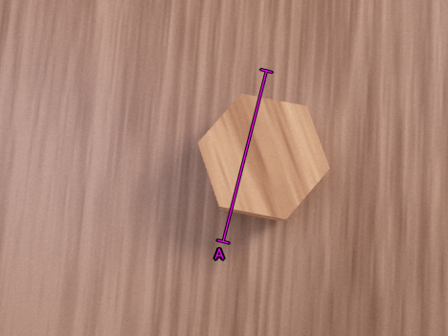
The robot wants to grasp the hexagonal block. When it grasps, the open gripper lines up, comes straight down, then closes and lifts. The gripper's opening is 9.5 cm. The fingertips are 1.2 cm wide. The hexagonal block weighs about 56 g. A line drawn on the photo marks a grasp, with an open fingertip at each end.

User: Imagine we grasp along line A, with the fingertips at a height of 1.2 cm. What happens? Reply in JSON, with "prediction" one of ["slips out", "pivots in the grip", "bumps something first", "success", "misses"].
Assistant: {"prediction": "success"}
